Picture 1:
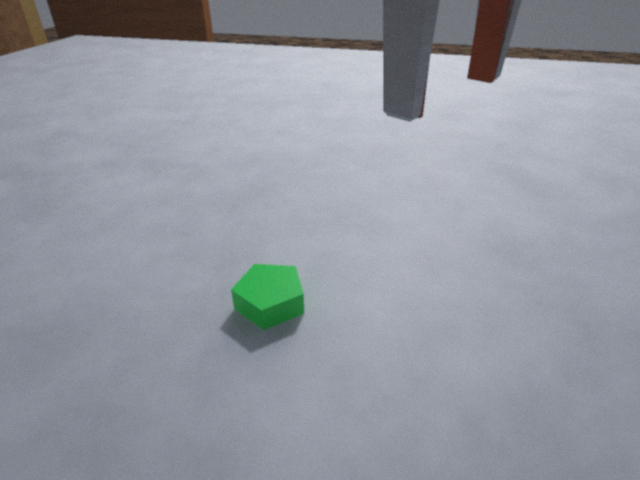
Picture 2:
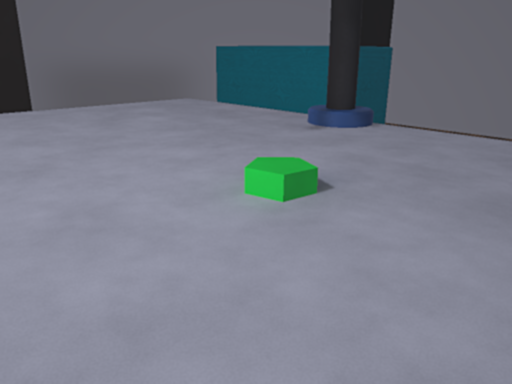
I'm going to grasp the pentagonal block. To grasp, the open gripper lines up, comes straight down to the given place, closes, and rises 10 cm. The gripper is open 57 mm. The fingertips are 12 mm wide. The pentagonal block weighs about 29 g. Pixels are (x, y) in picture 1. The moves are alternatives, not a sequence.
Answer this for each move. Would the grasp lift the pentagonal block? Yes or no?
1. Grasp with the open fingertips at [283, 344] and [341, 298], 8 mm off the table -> No
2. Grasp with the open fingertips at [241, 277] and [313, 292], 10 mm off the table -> Yes
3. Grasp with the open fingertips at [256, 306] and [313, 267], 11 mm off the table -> No
